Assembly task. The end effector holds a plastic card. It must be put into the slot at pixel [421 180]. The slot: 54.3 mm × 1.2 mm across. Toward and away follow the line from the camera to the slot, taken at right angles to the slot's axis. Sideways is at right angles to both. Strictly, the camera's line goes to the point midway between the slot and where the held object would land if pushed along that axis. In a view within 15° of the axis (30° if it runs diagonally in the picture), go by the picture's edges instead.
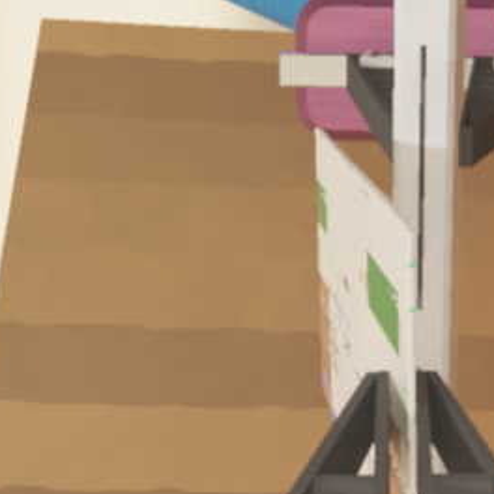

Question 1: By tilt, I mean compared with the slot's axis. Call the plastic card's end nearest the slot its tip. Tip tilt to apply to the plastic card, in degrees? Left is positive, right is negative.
-15°

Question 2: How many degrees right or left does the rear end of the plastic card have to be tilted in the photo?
15° left.

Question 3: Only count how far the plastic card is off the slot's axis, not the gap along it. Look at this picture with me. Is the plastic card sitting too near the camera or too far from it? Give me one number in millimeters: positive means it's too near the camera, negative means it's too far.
-23 mm

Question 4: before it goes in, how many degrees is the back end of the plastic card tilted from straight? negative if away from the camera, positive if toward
+9°

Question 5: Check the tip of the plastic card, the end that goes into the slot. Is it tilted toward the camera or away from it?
Away from it

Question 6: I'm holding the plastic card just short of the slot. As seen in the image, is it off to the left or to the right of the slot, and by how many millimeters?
To the left, 12 mm
